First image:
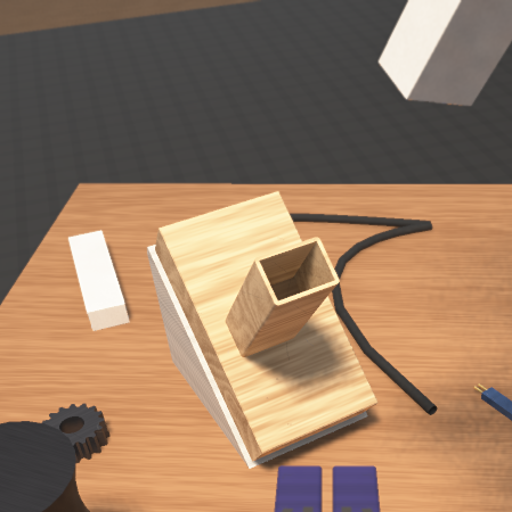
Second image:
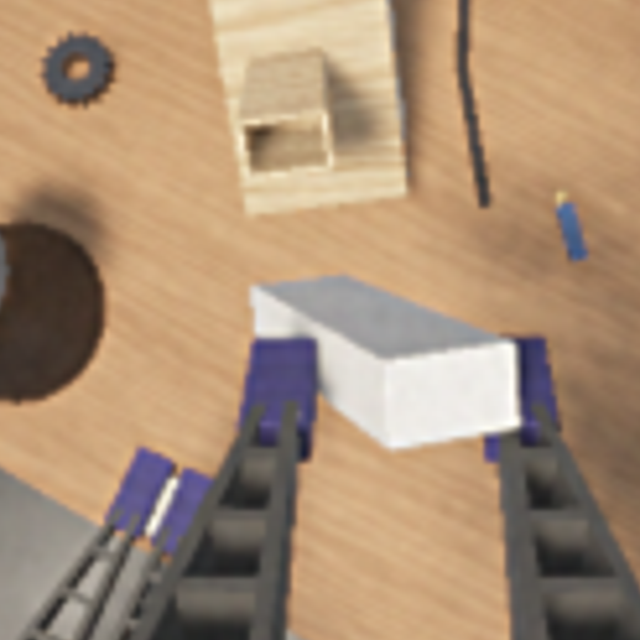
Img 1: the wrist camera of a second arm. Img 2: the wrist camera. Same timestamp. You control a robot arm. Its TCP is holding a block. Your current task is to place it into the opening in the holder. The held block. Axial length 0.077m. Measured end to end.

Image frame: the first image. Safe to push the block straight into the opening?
No. Swing the block's rear end 9° to the left and 24° toward the bottom of the picture, pivoting on its tip. Turn it 6° anticlockwise, as seen from its rear end. Move the block 3.6 mm to the left and 3.5 mm toward the bottom of the picture. Then slide it straight in.
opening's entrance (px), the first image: (297, 270)
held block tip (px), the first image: (425, 85)
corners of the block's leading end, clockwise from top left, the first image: (377, 62), (442, 71), (470, 106), (405, 100)
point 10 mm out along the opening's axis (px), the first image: (305, 258)
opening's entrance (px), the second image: (285, 145)
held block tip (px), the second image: (300, 309)
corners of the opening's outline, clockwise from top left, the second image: (241, 125), (321, 115), (328, 165), (250, 175)
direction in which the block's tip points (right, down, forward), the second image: [-0.34, -0.13, 0.93]
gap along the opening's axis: 92.8 mm
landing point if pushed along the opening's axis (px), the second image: (302, 137)
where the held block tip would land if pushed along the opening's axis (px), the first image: (308, 261)
